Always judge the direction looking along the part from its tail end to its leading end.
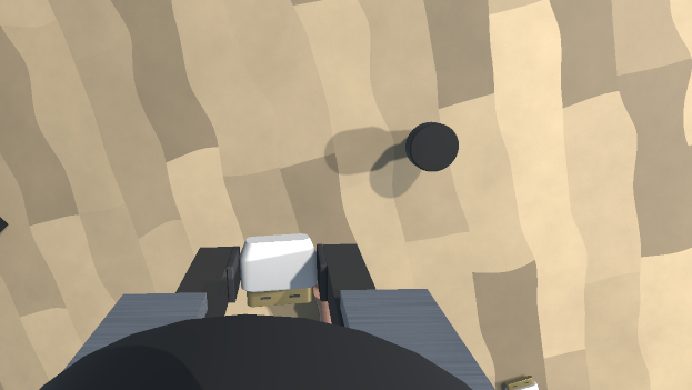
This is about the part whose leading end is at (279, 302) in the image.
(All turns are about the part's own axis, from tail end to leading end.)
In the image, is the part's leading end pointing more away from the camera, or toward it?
away

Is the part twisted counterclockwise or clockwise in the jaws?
counterclockwise
